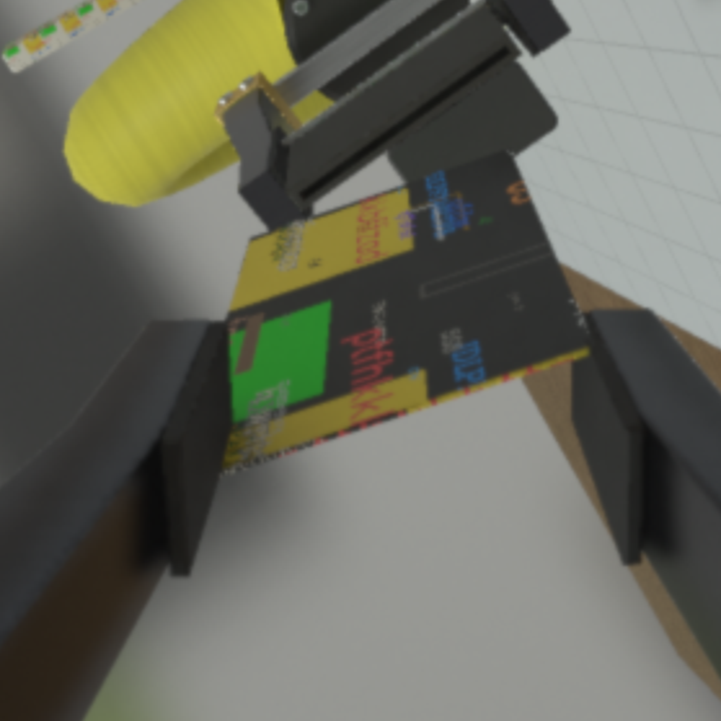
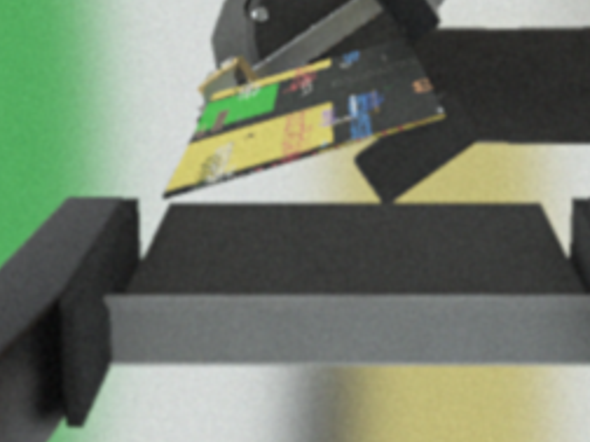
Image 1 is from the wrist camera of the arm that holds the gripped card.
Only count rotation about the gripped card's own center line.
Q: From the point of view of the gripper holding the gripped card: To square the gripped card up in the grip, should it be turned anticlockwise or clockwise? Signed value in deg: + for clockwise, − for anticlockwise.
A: 18
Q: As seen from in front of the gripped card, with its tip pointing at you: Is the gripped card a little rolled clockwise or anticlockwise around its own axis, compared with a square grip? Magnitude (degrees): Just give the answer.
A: Clockwise, 18 deg
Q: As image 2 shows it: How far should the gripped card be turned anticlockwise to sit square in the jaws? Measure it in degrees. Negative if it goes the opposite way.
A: 18
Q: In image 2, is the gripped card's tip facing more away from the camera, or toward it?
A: Toward
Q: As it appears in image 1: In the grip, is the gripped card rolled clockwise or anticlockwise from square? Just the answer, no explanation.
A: Anticlockwise
